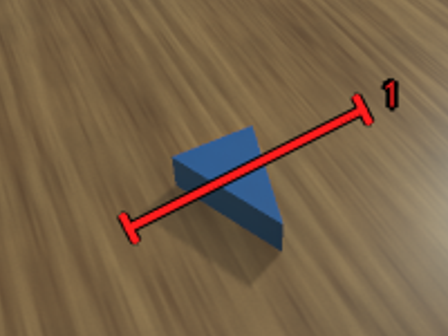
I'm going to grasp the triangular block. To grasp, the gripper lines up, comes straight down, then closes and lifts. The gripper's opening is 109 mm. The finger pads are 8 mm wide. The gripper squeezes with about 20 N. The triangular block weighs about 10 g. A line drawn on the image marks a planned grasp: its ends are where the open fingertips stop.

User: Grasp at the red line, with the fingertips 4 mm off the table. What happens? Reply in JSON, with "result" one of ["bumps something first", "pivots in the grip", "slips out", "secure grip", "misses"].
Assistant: {"result": "secure grip"}
